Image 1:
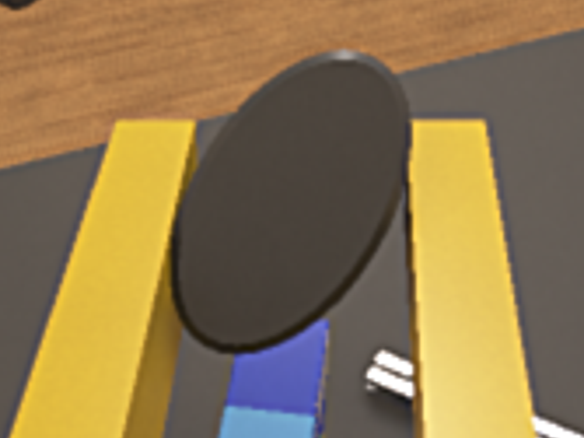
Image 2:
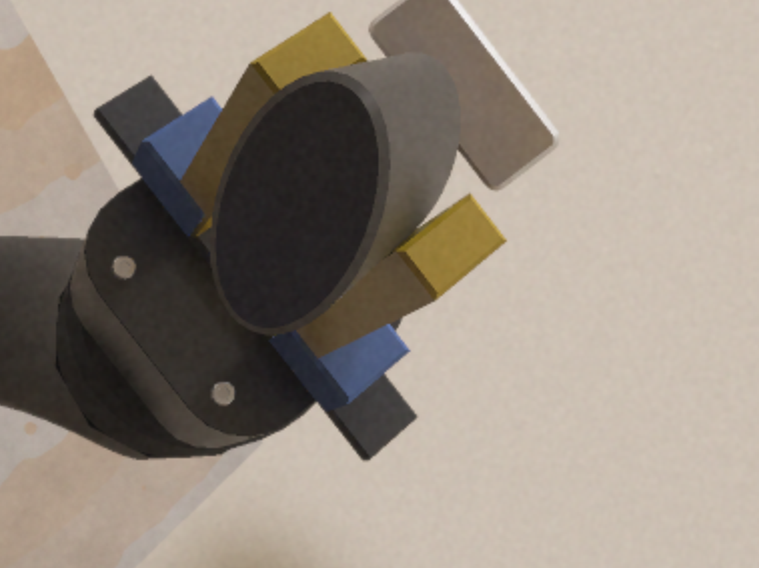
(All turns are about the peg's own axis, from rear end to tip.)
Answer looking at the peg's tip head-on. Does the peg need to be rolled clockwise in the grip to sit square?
yes
